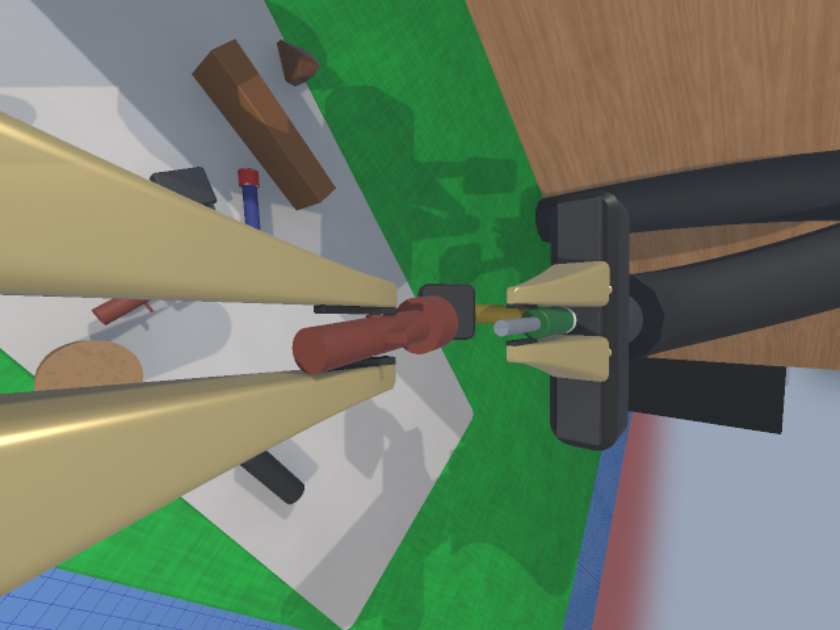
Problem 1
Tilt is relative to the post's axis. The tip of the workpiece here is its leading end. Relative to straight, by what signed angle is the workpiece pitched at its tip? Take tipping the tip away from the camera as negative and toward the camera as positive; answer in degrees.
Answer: -7°
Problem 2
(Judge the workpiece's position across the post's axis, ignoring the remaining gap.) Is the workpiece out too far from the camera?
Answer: Yes
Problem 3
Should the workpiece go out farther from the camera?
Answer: No
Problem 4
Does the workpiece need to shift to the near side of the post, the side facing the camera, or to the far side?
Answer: near
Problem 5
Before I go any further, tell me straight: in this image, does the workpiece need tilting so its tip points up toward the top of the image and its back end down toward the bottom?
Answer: No
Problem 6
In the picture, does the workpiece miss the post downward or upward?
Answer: It misses upward in the picture.
